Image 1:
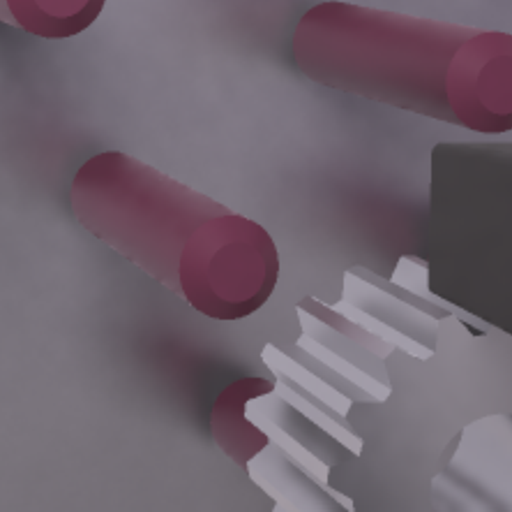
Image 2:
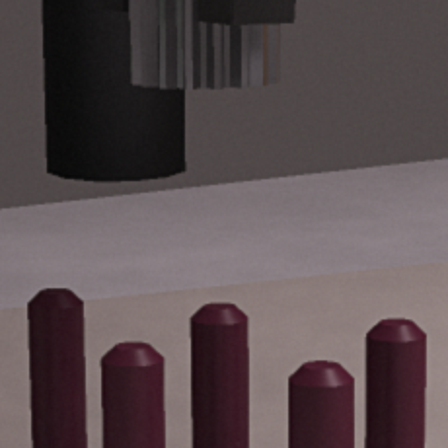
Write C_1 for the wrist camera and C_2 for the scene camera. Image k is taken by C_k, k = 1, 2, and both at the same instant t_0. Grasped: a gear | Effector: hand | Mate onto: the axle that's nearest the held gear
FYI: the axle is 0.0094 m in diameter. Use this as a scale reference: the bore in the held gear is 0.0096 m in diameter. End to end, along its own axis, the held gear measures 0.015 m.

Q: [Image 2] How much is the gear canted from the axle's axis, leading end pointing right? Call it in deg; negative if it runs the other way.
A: 0
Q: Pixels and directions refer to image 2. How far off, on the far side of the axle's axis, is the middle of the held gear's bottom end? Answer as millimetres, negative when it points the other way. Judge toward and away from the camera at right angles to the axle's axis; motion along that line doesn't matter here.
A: 2.8
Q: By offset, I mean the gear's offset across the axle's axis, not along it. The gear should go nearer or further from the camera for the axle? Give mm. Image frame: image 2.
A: Nearer, 2.8 mm.
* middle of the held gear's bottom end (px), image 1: (401, 421)
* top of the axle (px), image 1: (236, 272)
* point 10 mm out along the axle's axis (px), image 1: (276, 296)
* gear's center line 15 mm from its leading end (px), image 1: (499, 488)
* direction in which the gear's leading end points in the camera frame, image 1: [-0.20, -0.02, 0.98]
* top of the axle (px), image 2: (219, 306)
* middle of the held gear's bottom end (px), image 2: (205, 81)
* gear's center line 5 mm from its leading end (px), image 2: (205, 49)
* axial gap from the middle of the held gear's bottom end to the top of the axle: 35.3 mm
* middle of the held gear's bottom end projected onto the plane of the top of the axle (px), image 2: (207, 302)
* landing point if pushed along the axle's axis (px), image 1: (236, 309)
